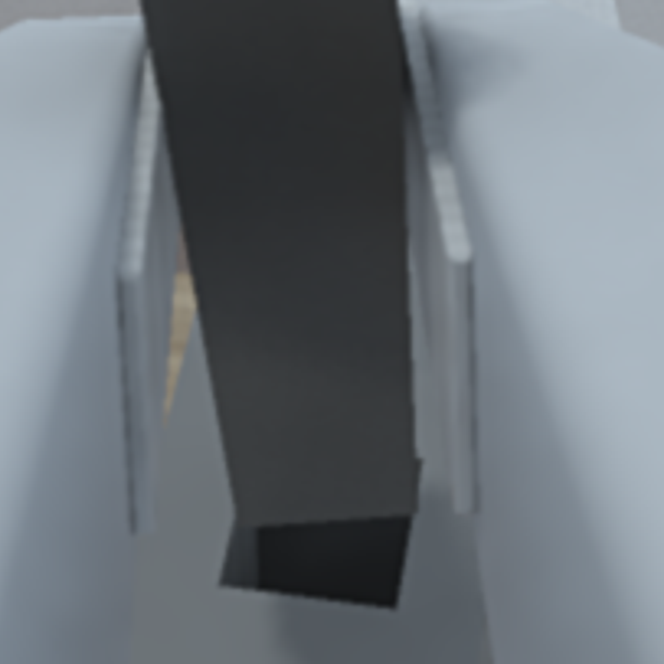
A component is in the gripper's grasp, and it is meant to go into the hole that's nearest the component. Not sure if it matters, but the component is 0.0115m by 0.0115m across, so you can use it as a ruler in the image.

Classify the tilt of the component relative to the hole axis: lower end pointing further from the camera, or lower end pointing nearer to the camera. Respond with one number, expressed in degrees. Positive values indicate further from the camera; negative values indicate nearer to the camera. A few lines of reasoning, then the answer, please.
If it were straight, the component would be seen about 34° from end-on
It's seen about 24° from end-on
Its back end leans 34 - 24 = 10° nearer to the camera, so its lower end points further from the camera
=> 10
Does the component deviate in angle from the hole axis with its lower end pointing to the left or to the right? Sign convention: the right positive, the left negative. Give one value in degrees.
2
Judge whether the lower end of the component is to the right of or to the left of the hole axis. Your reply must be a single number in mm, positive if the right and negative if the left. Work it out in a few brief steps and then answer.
Lower end at x=324, y=439, hole at x=323, y=520
Gap along the axis ≈ 9.3 mm
Pushed straight in, it lands at x=325, y=519
Its miss has a component of 2.1 px to the right
Scale that way ≈ 14.91 px/mm
Offset = 2.1 / 14.91 = 0.1 mm
=> 0.1
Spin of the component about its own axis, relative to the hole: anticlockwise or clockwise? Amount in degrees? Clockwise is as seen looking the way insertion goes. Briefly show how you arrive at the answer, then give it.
Across its lower end, its midline runs from x=242, y=445 to x=405, y=433
Matched to the hole, that would run from x=244, y=429 to x=404, y=449
So it's rolled about 12° anticlockwise
=> anticlockwise, 12°
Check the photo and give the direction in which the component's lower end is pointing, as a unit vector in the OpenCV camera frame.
[-0.01, 0.57, 0.82]
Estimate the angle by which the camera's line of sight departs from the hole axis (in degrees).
33°
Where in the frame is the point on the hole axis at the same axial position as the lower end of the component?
x=322, y=441
